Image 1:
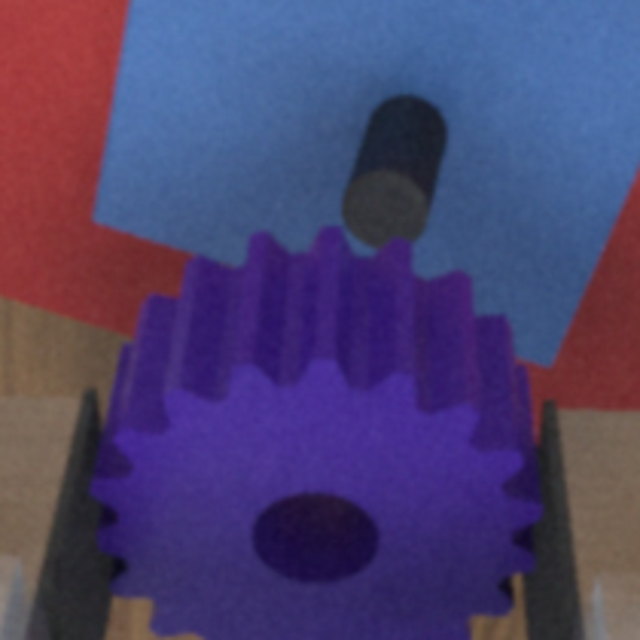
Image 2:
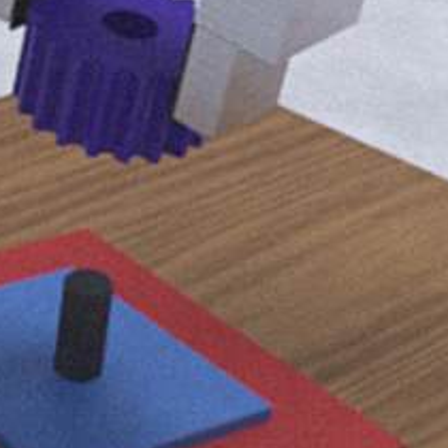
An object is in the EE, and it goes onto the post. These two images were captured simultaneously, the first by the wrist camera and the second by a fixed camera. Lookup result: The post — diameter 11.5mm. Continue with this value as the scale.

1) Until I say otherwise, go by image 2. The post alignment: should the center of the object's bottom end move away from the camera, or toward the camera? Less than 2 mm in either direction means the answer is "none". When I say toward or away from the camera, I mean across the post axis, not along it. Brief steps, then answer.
Image 2: leading end at [111, 107], post at [89, 278]
Image 1: leading end at [323, 401], post at [383, 215]
Let g be the gap along the axis, d the offset away from image 2's camera, and s the offset to the right in image 2
s ≈ -0.1 mm
In image 2 it looks 37.5 mm out along the axis: 0.88 g + 0.47 d = 37.5
In image 1 it looks 20.6 mm out along the axis: 0.5 g - 0.6 d - 0.63 s = 20.6
Solving: g = 42.1 mm, d = 0.9 mm
So: none
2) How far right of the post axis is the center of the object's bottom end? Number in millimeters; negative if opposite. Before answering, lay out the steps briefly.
Leading end at [111, 107], post at [89, 278]
Gap along the axis ≈ 42.0 mm
Pushed straight on, it lands at [89, 276]
Its miss has a component of 0.3 px left
Scale that way ≈ 4.42 px/mm
Offset = 0.3 / 4.42 = 0.1 mm
So: -0.1
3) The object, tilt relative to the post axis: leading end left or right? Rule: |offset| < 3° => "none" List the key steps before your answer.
Leading end at [111, 107]
20 mm back along its center line: [129, 29]
If it were straight, that would be at [122, 23]
The difference has a component of 8.0 px right
At about 4.66 px/mm, that's 8.0 / 4.66 = 1.7 mm
Its rear end leans asin(1.7 / 20) = 5° that way, so its leading end points left
So: left
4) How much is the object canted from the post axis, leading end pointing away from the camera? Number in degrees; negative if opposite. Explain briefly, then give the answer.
Leading end at [111, 107]
20 mm back along its center line: [129, 29]
If it were straight, that would be at [122, 23]
The difference has a component of 4.1 px toward the camera
At about 1.71 px/mm, that's 4.1 / 1.71 = 2.4 mm
Its rear end leans asin(2.4 / 20) = 7° that way, so its leading end points away from the camera
So: 7
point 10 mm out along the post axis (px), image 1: [372, 255]
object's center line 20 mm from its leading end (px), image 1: [316, 530]
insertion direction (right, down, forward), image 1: [0.15, -0.64, 0.75]
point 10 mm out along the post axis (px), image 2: [94, 239]
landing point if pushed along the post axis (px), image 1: [379, 210]
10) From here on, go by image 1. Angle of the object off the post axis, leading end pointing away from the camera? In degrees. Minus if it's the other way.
-1
